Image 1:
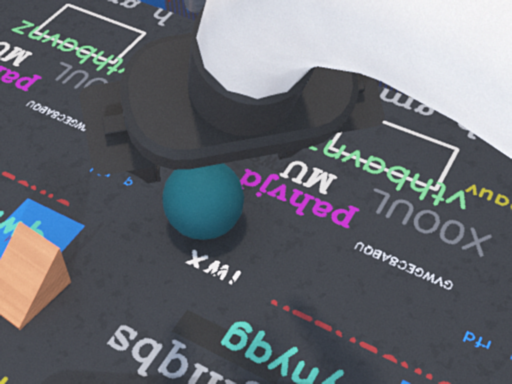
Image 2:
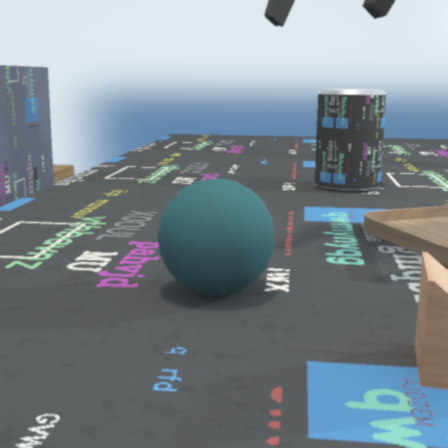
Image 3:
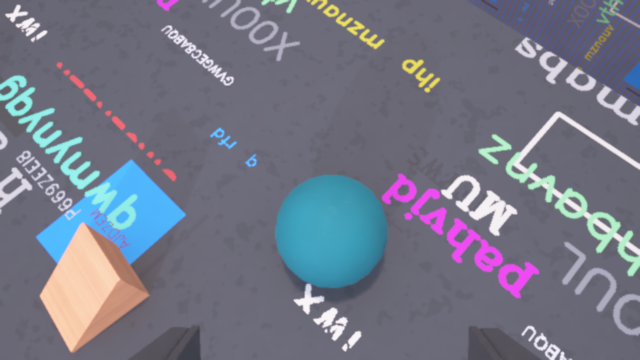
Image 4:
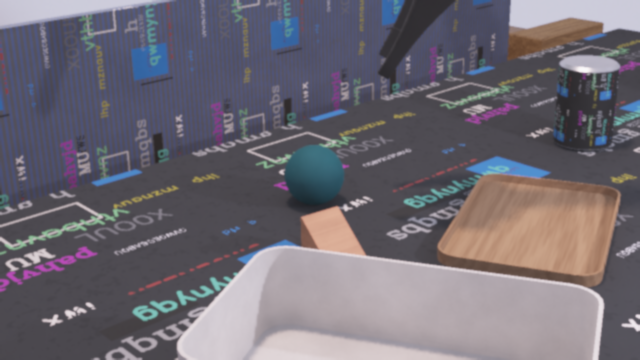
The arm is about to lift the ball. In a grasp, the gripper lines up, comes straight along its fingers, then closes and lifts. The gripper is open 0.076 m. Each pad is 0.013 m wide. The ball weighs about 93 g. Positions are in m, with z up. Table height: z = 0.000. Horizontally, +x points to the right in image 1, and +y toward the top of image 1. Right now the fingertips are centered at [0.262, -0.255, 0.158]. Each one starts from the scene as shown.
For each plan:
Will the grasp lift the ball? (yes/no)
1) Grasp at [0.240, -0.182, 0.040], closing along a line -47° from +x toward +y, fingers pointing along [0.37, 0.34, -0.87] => yes
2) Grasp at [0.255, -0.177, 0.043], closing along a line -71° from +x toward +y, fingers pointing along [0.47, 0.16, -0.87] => yes
